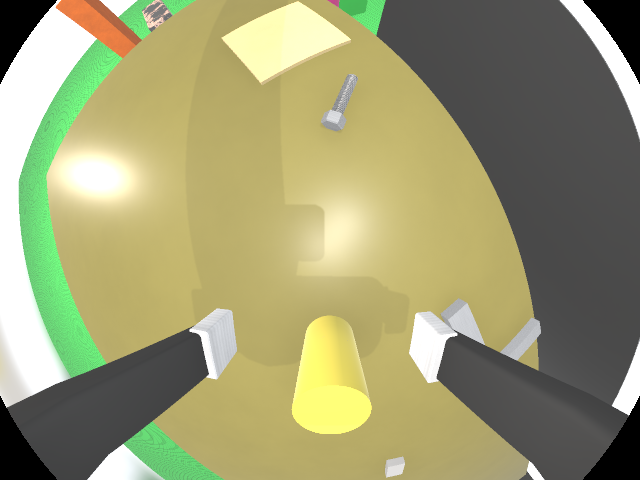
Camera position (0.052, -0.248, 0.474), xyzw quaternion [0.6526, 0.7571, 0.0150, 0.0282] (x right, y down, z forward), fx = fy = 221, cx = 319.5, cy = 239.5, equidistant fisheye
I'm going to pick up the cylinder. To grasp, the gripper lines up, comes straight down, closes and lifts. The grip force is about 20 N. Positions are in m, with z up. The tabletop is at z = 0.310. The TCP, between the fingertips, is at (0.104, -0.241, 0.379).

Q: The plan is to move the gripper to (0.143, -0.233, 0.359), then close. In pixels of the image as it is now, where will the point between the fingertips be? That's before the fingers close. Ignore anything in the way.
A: (326, 375)

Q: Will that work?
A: Yes.

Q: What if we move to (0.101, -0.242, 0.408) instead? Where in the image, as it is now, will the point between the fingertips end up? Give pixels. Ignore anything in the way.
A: (320, 369)

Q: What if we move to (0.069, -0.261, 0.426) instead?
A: (257, 289)

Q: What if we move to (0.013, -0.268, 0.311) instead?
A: (306, 171)

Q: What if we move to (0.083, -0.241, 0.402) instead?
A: (332, 317)

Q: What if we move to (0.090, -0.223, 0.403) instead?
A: (377, 342)

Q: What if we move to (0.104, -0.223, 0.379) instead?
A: (360, 342)

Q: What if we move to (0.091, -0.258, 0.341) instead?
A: (300, 286)
